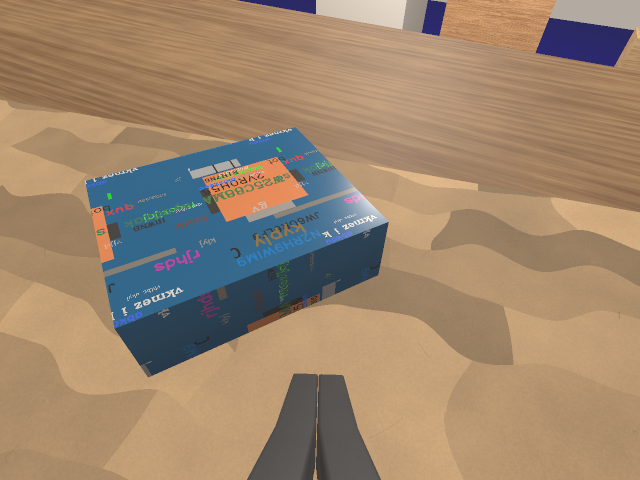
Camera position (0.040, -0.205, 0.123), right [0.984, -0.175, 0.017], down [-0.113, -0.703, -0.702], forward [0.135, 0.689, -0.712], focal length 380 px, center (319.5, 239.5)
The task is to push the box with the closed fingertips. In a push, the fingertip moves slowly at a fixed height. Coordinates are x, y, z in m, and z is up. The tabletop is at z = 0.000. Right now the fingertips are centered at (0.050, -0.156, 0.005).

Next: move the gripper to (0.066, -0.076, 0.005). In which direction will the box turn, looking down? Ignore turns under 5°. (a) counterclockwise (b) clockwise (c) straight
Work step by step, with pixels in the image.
The push goes from (317, 392) to (322, 218).
In the image, it goes mostly up.
The center of mass is at (235, 229). Projected to the push's height, it's at (238, 246).
The push's line passes right of the center of mass.
Pushing up, right of the center of mass, turns it counterclockwise.
Answer: a

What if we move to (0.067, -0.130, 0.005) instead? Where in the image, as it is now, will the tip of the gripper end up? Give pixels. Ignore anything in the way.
(352, 316)
